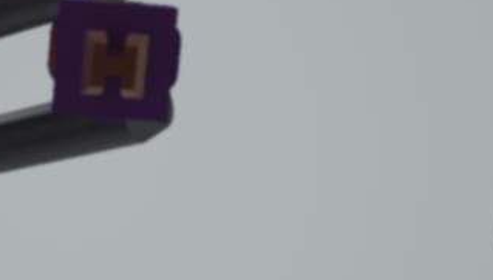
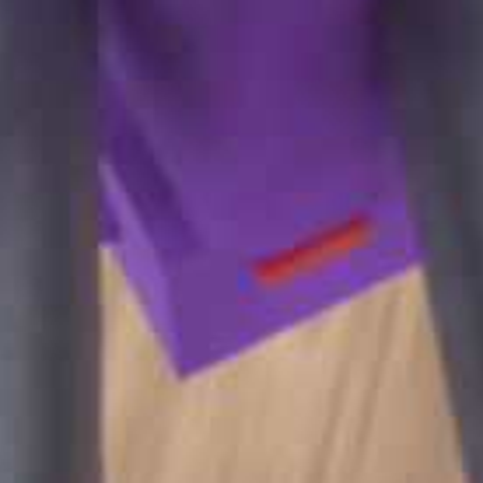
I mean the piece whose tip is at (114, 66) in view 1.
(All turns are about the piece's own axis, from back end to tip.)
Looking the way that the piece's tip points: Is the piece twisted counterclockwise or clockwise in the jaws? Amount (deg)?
Counterclockwise, 22°

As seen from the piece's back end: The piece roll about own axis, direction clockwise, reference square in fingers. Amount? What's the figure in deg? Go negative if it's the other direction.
-22

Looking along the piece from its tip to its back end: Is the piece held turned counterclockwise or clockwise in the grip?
Clockwise

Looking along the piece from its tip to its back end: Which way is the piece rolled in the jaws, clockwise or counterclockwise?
Clockwise

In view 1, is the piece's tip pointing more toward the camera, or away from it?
Toward
